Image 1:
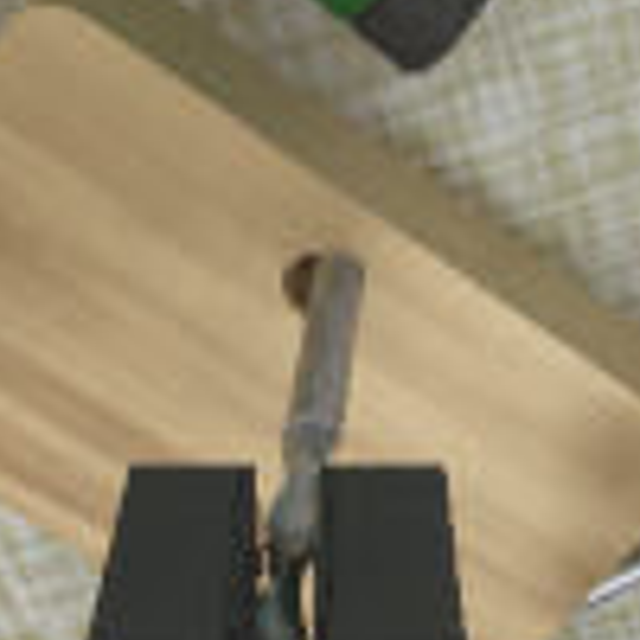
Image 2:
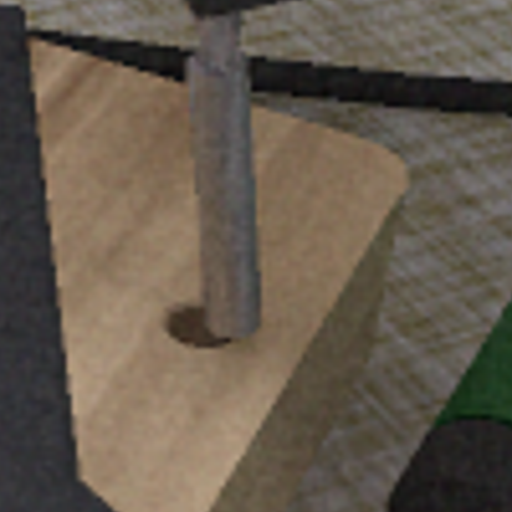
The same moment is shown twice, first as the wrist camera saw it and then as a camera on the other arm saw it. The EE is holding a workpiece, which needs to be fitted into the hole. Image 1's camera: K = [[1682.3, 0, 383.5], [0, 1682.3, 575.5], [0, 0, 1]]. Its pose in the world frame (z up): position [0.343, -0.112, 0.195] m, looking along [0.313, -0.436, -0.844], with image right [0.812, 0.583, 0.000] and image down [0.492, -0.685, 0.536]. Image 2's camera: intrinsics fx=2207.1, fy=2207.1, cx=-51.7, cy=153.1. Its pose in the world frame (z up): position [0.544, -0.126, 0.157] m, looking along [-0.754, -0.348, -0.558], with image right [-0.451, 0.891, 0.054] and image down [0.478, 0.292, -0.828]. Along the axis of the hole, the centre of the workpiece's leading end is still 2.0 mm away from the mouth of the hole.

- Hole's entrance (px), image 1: [311, 285]
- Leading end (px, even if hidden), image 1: [339, 271]
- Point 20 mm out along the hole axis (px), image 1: [304, 364]
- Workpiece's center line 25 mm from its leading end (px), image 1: [316, 409]
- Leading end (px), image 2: [233, 326]
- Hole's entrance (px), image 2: [199, 323]
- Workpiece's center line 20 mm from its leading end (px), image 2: [222, 150]
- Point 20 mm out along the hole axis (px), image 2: [224, 154]
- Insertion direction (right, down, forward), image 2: [-0.05, 0.83, 0.56]
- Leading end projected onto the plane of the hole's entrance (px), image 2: [231, 342]
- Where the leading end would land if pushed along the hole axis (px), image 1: [340, 264]
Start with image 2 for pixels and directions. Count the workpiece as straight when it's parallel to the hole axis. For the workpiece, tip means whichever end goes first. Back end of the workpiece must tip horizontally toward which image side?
Right
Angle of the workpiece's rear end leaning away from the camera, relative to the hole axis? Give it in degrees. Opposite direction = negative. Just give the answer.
+1
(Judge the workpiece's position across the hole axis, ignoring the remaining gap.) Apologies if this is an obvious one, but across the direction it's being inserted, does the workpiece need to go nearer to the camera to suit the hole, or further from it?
further
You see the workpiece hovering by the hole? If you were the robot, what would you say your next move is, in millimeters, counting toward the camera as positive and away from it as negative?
-2 mm
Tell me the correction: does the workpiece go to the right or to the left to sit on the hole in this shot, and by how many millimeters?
To the left, 3 millimeters
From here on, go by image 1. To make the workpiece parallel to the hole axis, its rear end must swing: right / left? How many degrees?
Right, 3°
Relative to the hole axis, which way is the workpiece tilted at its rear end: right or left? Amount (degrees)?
Left, 3°
